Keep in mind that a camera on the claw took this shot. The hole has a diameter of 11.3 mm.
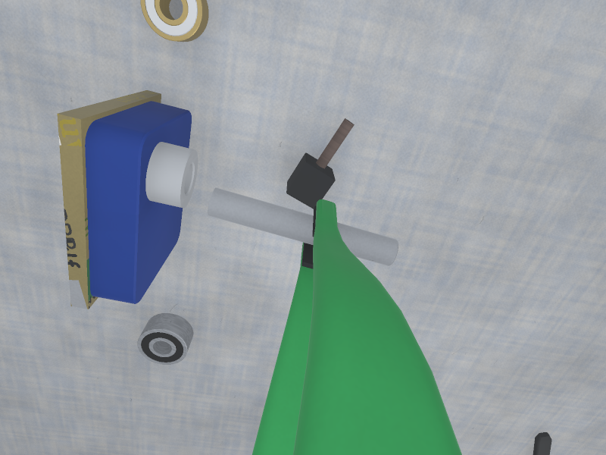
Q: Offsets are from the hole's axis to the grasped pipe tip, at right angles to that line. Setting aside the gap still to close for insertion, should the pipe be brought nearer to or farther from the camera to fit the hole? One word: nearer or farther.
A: farther

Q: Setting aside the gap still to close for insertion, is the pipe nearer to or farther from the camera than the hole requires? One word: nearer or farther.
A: nearer

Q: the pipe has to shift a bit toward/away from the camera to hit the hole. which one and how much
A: away, 8.1 mm

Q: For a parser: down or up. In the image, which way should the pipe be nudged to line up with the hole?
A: up

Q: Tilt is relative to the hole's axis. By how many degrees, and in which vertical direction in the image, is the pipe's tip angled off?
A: 3° up
